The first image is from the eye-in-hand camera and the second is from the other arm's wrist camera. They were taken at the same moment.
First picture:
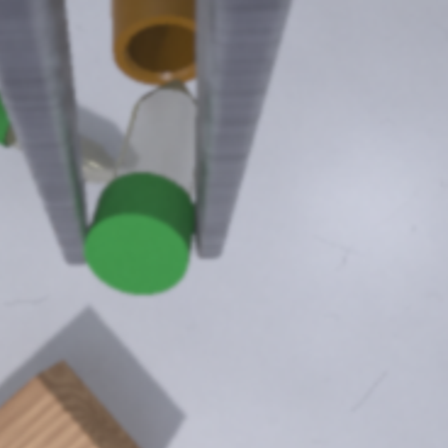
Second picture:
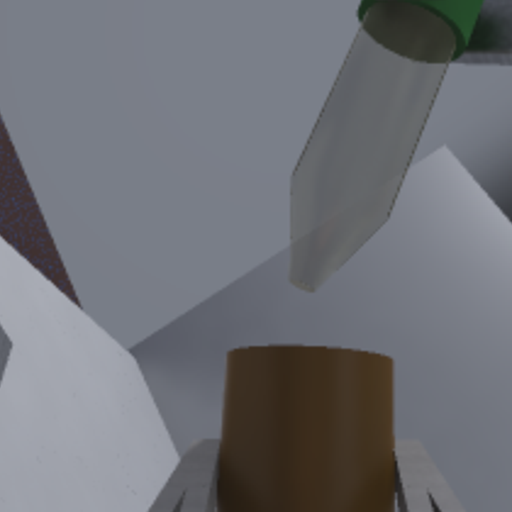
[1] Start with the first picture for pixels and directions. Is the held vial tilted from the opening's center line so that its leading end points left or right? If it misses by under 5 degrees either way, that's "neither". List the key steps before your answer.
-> Leading end at [176, 86]
50 mm back along its center line: [142, 232]
If it were straight, that would be at [191, 291]
The difference has a component of 44.5 px left
At about 5.51 px/mm, that's 44.5 / 5.51 = 8.1 mm
Its rear end leans asin(8.1 / 50) = 9° that way, so its leading end points right
=> right
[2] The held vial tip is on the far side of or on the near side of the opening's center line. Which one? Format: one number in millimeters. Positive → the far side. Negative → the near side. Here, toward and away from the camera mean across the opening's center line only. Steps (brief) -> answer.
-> The first picture: leading end at [176, 86], opening at [164, 52]
The second picture: leading end at [301, 286], opening at [309, 357]
Let g be the gap along the axis, d the offset away from the first picture's camera, and s the offset to the right in the first picture
s ≈ 2.0 mm
In the first picture it looks 7.3 mm out along the axis: 0.74 g + 0.67 d = 7.3
In the second picture it looks -1.4 mm across the axis (right is positive): -0.95 d - 0.31 s = -1.4
Solving: g = 9.1 mm, d = 0.8 mm
=> 0.8
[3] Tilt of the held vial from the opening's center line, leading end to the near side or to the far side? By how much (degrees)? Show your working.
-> If it were straight, the held vial would be seen about 50° from end-on
It's seen about 32° from end-on
Its rear end leans 50 - 32 = 18° to the near side, so its leading end points to the far side
=> far side, 18 degrees
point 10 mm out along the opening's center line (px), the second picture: [312, 282]
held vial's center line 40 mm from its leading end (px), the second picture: [401, 51]
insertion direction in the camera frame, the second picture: [-0.04, 0.89, -0.45]
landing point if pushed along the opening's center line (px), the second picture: [299, 355]
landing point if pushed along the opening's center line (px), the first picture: [174, 54]
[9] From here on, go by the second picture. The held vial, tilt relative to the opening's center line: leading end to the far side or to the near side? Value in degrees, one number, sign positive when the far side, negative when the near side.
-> -3
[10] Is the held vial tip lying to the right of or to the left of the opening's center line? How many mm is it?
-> left, 1.4 mm
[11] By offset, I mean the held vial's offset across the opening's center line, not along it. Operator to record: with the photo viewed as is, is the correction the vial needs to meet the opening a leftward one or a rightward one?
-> Rightward
